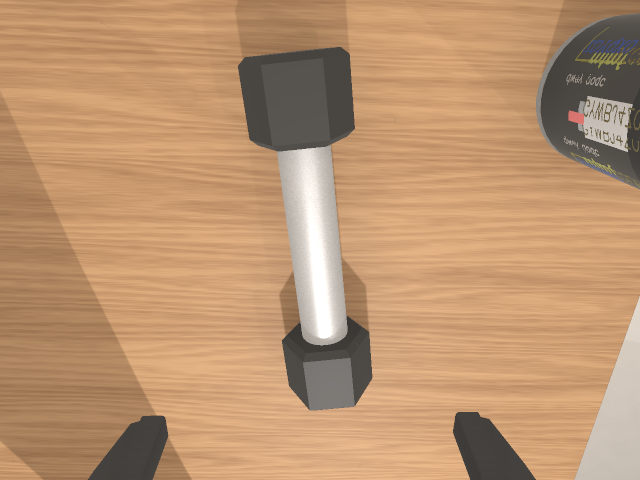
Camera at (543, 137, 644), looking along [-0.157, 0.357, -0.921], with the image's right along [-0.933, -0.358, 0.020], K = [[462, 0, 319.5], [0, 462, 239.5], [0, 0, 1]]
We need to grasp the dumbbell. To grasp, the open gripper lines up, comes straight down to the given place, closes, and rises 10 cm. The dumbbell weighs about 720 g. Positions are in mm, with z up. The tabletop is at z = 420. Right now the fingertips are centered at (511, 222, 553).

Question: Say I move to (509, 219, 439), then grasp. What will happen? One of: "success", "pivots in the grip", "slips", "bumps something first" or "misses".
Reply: success

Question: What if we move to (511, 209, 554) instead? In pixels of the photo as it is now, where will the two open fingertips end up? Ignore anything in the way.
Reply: (179, 390) and (477, 387)

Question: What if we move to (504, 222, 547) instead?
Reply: (199, 414) and (469, 411)
